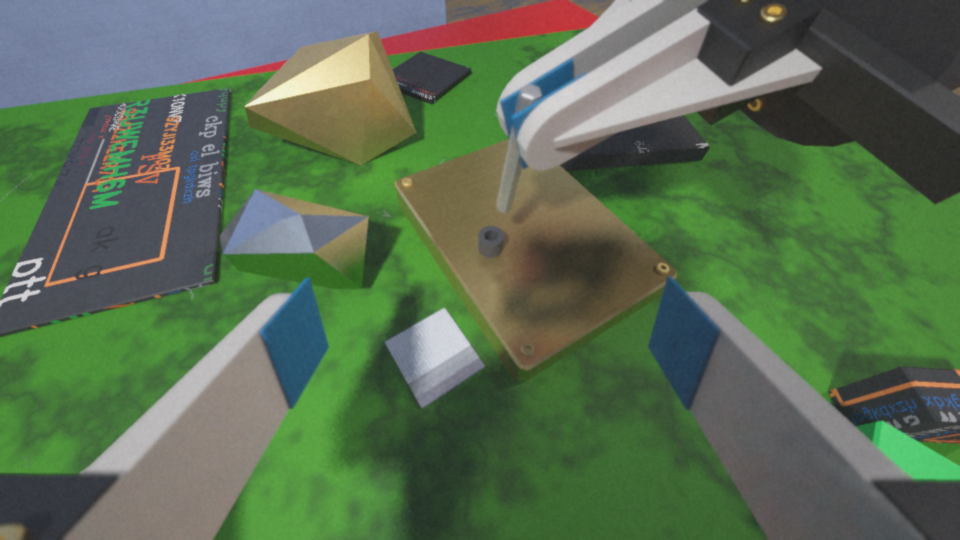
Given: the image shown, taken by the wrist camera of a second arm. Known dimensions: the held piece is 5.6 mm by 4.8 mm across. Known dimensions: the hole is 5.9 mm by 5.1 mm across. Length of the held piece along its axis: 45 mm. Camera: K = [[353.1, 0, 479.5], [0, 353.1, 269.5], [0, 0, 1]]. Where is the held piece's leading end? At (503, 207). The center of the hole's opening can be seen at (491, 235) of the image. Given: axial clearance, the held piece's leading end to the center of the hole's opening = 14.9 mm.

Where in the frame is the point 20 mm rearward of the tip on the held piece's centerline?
(513, 166)
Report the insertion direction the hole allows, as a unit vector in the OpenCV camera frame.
[-0.02, 0.57, 0.82]
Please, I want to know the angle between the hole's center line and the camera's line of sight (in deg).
40
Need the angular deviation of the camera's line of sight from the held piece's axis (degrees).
39
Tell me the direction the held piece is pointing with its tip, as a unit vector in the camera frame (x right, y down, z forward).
[-0.09, 0.46, 0.88]
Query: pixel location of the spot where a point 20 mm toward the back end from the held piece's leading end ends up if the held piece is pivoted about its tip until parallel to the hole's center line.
(508, 160)
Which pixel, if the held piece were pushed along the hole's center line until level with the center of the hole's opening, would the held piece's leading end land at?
(500, 235)
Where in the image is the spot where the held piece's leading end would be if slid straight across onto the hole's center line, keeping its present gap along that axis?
(493, 208)
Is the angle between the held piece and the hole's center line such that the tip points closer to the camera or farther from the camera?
farther
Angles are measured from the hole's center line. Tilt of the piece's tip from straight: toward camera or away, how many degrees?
Away, 7°
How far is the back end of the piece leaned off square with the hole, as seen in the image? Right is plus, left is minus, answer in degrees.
4°
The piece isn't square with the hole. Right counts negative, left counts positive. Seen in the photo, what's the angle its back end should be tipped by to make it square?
4°
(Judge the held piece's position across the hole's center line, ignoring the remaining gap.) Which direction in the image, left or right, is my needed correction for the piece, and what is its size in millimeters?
Left, 3 mm
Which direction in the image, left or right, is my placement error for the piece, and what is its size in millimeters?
Right, 3 mm
